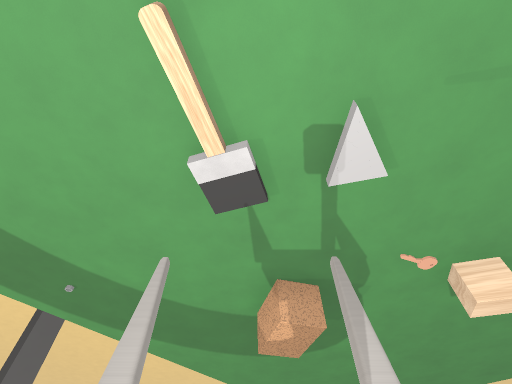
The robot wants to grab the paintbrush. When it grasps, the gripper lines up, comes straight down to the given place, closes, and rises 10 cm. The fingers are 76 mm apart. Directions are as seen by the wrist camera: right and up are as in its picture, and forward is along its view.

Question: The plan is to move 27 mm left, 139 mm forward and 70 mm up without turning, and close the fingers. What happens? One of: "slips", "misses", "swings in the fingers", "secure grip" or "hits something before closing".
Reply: secure grip

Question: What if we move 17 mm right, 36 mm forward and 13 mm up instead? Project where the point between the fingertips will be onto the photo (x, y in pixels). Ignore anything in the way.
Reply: (280, 224)

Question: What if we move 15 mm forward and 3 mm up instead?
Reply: (250, 246)

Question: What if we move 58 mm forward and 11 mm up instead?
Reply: (252, 224)

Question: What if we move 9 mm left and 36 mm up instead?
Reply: (232, 183)

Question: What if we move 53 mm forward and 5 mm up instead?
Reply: (251, 234)

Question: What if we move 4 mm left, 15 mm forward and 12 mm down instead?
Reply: (243, 276)

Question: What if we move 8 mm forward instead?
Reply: (250, 256)

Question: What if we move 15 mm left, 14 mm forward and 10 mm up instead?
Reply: (221, 234)
